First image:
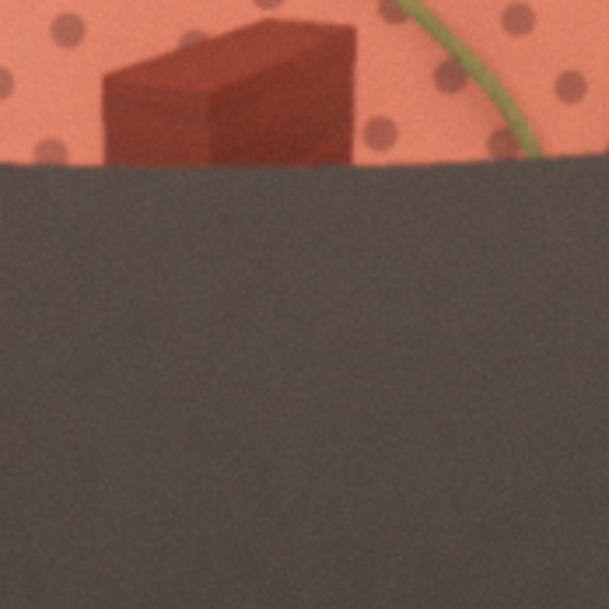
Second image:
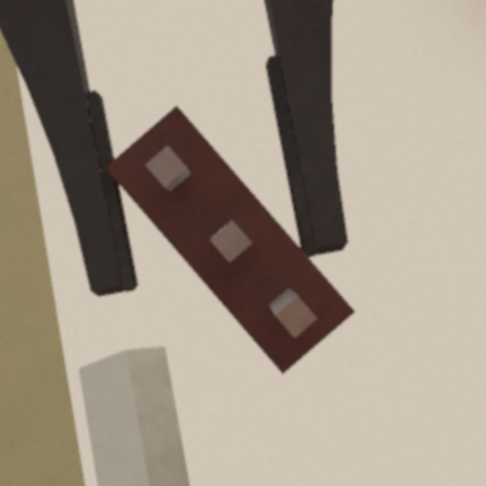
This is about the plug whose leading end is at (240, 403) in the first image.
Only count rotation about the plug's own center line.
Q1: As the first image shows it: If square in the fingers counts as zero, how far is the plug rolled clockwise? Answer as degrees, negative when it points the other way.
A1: 30
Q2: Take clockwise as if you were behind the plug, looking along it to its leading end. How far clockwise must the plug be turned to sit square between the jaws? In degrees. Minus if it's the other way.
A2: -30
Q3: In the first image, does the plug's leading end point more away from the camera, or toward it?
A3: away
